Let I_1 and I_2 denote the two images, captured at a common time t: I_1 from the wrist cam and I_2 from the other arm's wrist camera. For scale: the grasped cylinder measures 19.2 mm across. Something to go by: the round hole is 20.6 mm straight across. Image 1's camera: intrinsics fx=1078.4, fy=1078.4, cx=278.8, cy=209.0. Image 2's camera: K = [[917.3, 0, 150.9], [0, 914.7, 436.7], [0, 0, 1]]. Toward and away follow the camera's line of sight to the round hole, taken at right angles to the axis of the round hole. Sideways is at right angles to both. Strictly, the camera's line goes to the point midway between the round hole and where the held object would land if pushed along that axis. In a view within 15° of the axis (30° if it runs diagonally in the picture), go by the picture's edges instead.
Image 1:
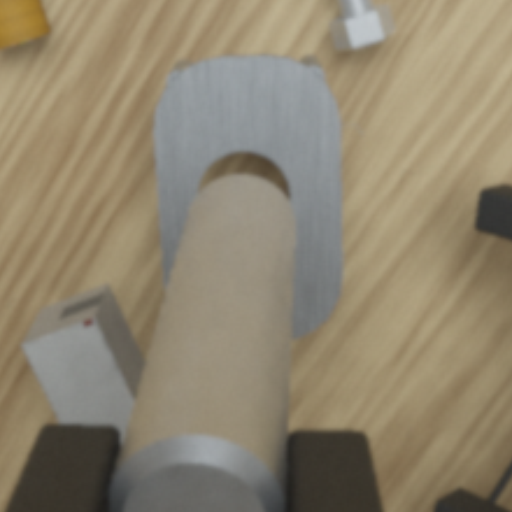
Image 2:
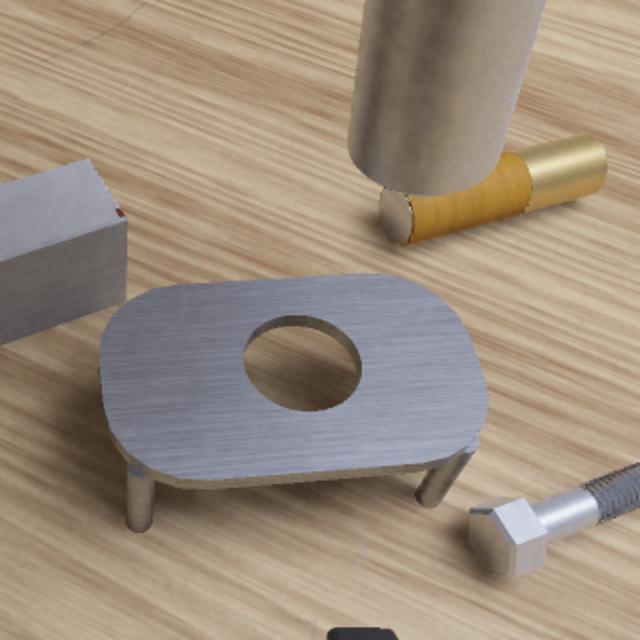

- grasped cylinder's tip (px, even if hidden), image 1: x=242, y=221
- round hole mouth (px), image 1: x=243, y=196
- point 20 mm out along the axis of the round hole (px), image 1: x=242, y=221
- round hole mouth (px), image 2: x=302, y=361
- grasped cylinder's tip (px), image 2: x=420, y=156
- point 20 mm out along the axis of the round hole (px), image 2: x=326, y=285
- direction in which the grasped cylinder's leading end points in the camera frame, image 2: [0.08, 0.55, 0.83]
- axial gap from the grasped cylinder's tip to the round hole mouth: 45.3 mm
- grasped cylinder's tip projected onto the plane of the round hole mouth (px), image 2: x=343, y=361
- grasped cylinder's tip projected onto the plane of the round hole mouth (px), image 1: x=245, y=164
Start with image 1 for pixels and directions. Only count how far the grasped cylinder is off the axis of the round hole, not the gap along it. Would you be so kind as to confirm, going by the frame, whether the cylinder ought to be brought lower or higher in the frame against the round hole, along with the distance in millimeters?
Lower, 7.2 mm
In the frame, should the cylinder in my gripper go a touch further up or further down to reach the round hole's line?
down
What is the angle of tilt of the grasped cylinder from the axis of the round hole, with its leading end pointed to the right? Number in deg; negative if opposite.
3
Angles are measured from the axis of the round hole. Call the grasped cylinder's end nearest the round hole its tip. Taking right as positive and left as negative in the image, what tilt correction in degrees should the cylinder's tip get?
-3°
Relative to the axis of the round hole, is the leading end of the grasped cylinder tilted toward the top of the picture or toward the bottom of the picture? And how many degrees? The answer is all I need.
up, 6°
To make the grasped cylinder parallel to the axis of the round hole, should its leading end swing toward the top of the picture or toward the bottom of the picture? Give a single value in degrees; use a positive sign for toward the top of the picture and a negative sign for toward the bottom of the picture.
-6
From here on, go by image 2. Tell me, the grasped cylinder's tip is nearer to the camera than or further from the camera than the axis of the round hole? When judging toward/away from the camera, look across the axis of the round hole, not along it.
further
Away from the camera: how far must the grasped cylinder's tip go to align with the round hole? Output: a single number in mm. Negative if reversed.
-2.7
